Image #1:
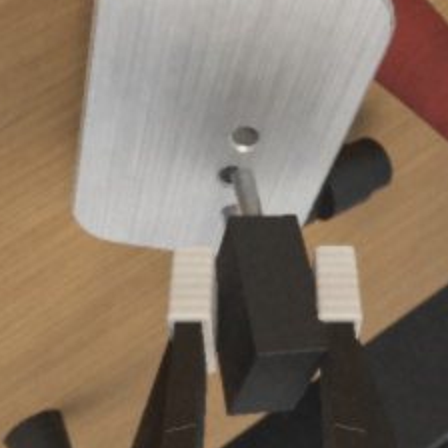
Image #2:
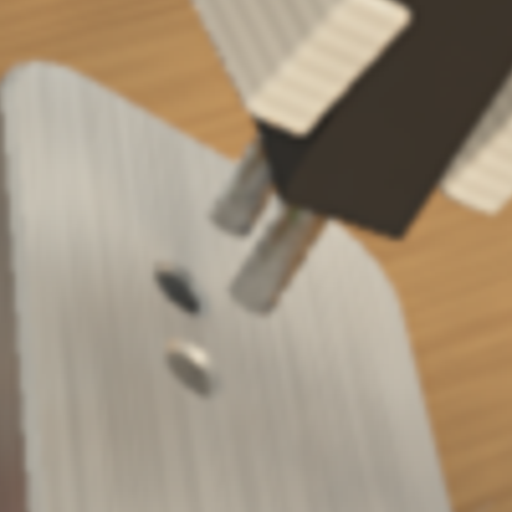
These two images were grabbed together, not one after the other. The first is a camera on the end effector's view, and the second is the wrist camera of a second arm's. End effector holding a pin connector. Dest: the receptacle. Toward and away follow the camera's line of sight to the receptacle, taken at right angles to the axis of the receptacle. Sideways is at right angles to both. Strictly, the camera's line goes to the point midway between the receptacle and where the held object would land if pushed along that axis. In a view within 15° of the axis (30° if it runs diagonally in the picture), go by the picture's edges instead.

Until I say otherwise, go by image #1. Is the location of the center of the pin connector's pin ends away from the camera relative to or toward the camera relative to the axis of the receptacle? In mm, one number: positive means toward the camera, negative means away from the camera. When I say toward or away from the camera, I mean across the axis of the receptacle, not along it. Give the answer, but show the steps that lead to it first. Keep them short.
Image #1: tip at x=236, y=193, receptacle at x=238, y=158
Image #2: tip at x=239, y=260, receptacle at x=187, y=327
Let g be the gap along the axis, d the offset away from image #1's camera, and s the offset to the right in image #1
s ≈ -0.4 mm
In image #1 it looks 7.2 mm out along the axis: 0.71 g + 0.71 d = 7.2
In image #2 it looks -0.9 mm across the axis (right is positive): -0.7 d - 0.71 s = -0.9
Solving: g = 8.4 mm, d = 1.7 mm
Answer: -1.7
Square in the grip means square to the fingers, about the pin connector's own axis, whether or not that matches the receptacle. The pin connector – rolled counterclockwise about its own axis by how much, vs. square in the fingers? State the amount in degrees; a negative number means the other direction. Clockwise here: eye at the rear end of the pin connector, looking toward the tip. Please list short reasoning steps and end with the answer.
Across its tip, its midline runs from x=226, y=193 to x=246, y=193
Square in the fingers, that would run from x=225, y=195 to x=247, y=191
So it's rolled about 13° clockwise
Answer: -13
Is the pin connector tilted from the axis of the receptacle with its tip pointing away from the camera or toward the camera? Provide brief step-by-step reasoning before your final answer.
If it were straight, the pin connector would be seen about 48° from end-on
It's seen about 53° from end-on
Its rear end leans 53 - 48 = 5° away from the camera, so its tip points toward the camera
Answer: Toward
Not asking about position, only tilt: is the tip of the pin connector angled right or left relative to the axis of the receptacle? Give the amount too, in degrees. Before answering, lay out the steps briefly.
Tip at x=236, y=193
30 mm back along its center line: x=263, y=321
If it were straight, that would be at x=235, y=316
The difference has a component of 28.5 px right
At about 5.51 px/mm, that's 28.5 / 5.51 = 5.2 mm
Its rear end leans asin(5.2 / 30) = 10° that way, so its tip points left
Answer: Left, 10°
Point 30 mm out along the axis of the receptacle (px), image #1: x=238, y=272
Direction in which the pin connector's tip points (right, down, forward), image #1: [-0.18, -0.78, 0.60]
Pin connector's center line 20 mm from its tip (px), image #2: x=339, y=100
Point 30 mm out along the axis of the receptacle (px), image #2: x=387, y=121
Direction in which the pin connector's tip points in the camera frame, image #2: [-0.44, 0.77, 0.46]
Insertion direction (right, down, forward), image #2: [-0.60, 0.68, 0.43]
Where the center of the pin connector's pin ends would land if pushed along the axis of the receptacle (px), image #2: x=185, y=315
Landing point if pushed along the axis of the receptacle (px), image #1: x=236, y=164
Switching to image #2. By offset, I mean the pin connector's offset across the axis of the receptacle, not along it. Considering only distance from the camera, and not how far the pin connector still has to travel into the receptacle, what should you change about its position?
Move it closer to the camera
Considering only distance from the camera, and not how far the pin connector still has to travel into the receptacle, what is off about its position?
It is too far from the camera
